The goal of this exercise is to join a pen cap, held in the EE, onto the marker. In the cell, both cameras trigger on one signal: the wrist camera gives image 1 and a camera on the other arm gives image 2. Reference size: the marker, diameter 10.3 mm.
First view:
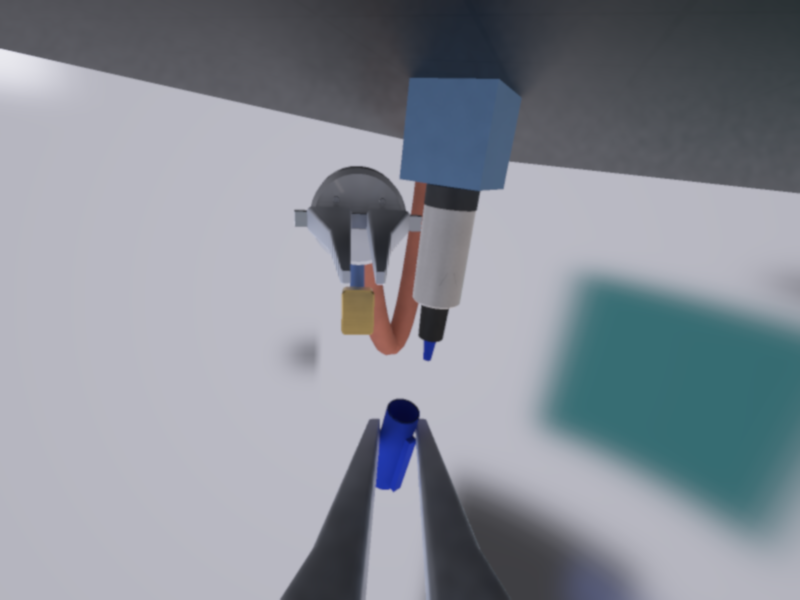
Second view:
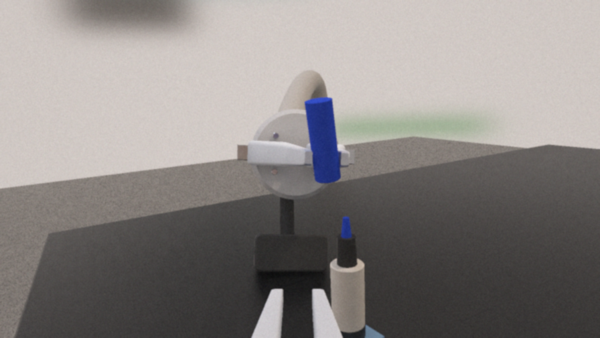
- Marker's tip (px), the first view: [427, 359]
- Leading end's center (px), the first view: [403, 410]
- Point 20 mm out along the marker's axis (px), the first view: [420, 403]
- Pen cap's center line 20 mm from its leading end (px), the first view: [392, 446]
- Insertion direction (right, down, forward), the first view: [0.11, -0.93, -0.36]
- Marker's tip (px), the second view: [345, 217]
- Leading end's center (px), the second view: [327, 178]
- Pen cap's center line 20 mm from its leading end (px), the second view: [323, 139]
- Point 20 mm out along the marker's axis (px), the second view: [345, 177]
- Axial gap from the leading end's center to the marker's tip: 18.4 mm
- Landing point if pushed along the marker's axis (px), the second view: [329, 214]
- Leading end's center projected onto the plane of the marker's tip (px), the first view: [409, 367]
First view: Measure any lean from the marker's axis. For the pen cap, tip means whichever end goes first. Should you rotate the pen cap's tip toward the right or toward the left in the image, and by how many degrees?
Toward the left, 7.2°
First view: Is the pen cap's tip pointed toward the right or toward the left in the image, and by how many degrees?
Toward the right, 7.2°
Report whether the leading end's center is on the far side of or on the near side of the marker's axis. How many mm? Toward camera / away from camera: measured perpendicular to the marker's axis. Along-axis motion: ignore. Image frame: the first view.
Near side, 8.2 mm
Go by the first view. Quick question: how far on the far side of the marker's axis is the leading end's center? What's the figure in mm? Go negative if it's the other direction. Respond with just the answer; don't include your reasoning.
-8.2
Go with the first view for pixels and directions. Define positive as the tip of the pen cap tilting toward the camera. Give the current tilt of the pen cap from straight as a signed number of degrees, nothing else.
7.4
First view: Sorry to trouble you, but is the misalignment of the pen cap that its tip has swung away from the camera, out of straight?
No
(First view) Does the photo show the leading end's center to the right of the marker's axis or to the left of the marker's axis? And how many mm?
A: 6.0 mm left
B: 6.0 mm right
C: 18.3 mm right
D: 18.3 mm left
A
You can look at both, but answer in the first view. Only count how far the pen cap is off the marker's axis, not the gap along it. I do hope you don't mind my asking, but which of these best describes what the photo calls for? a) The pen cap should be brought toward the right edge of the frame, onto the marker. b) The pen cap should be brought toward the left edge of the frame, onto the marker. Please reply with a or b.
a
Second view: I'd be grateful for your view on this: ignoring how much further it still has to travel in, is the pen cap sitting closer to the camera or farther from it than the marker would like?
farther
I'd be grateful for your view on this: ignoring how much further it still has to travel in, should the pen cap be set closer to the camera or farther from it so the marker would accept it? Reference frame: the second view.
closer
